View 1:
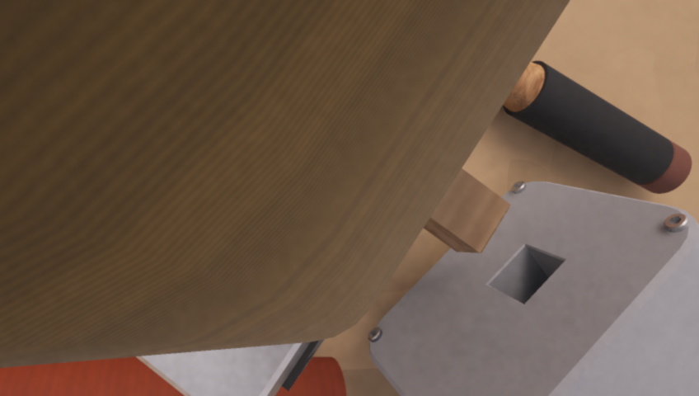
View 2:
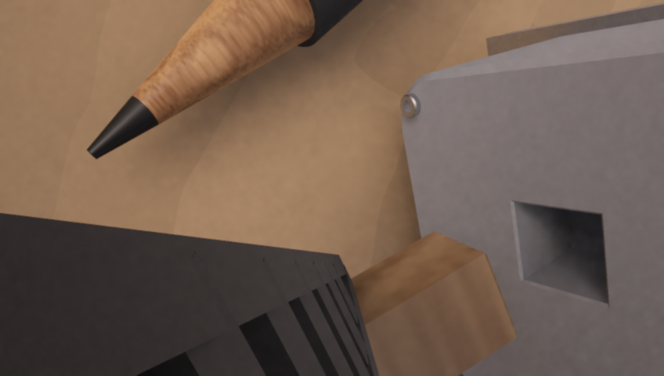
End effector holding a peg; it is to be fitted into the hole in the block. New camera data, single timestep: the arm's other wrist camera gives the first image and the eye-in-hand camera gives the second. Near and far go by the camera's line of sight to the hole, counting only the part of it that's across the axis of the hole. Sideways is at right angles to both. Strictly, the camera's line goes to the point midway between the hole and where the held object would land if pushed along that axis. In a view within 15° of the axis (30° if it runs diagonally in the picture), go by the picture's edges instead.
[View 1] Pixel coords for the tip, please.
(483, 230)
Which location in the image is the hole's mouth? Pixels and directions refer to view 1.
(524, 272)
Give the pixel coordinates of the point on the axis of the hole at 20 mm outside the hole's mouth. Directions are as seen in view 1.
(481, 215)
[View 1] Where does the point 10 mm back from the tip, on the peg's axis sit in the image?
(451, 206)
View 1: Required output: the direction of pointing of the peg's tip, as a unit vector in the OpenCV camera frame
[0.81, 0.58, 0.10]
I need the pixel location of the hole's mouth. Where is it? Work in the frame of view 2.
(556, 251)
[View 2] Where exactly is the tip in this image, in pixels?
(475, 279)
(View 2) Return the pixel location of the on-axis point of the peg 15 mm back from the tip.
(391, 330)
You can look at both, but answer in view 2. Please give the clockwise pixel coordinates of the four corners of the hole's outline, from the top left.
(512, 202), (599, 215), (606, 305), (522, 280)
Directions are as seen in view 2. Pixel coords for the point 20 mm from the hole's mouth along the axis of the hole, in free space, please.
(472, 307)
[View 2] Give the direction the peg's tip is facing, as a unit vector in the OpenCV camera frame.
[0.87, -0.45, 0.20]
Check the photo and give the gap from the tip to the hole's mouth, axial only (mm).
13.6 mm
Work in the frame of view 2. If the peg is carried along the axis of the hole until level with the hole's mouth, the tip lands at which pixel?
(529, 245)
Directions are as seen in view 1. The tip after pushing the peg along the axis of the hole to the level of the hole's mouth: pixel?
(511, 266)
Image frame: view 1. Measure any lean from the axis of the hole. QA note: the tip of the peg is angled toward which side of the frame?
Right
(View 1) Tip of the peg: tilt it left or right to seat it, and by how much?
Left by 16°
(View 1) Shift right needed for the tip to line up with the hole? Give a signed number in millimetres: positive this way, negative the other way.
1.6
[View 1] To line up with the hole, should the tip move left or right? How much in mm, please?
Right, 1.6 mm
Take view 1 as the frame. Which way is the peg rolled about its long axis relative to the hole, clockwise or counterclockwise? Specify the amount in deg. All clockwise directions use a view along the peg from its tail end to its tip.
Counterclockwise, 5 degrees
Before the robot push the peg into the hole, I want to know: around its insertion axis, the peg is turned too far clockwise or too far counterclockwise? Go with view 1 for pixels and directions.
Too far counterclockwise
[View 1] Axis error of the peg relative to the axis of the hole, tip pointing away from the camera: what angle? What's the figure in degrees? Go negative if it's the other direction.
-11
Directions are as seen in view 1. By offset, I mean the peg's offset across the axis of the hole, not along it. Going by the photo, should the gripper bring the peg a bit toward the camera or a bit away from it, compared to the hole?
A bit toward the camera, 4.5 mm.
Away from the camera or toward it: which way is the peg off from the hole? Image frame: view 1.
away
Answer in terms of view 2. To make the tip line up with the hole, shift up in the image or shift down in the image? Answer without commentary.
Down
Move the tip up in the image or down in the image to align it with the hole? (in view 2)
Down
